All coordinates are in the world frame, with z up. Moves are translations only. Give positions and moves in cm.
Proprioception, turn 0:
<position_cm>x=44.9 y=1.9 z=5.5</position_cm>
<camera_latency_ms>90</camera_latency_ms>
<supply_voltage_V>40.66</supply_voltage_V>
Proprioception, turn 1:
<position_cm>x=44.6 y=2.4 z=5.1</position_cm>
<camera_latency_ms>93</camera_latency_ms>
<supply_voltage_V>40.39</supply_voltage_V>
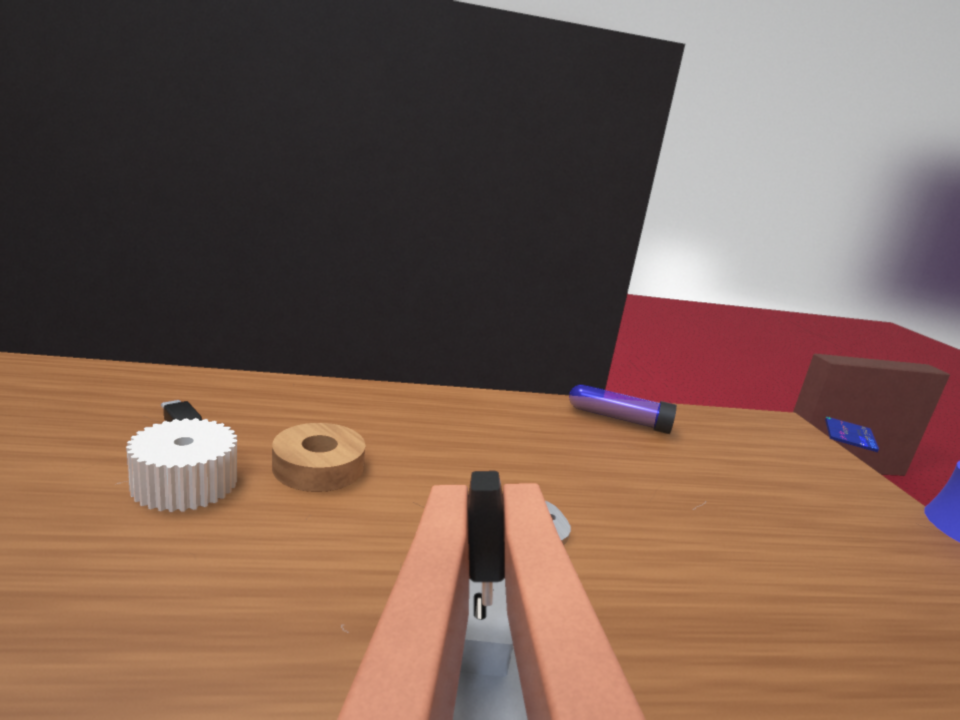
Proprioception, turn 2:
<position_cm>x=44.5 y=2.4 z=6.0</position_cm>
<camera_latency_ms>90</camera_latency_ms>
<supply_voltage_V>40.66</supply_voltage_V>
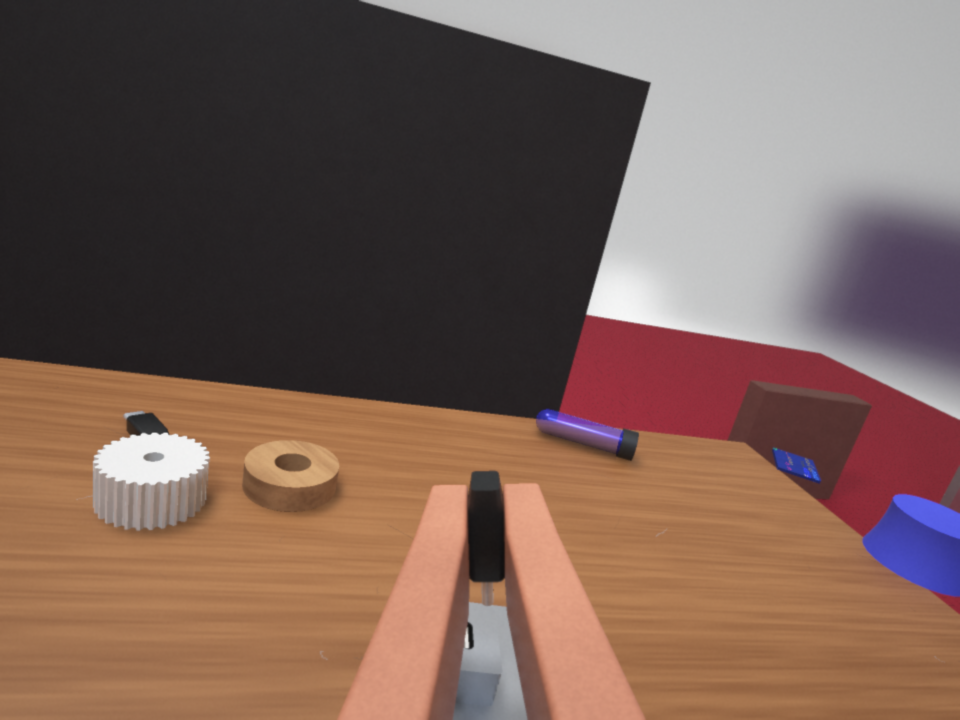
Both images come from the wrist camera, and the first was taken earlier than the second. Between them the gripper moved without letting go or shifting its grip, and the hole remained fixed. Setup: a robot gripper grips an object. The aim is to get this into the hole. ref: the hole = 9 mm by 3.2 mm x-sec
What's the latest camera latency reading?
90 ms
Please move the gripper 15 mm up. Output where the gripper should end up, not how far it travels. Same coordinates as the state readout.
x=44.5 y=2.4 z=7.5
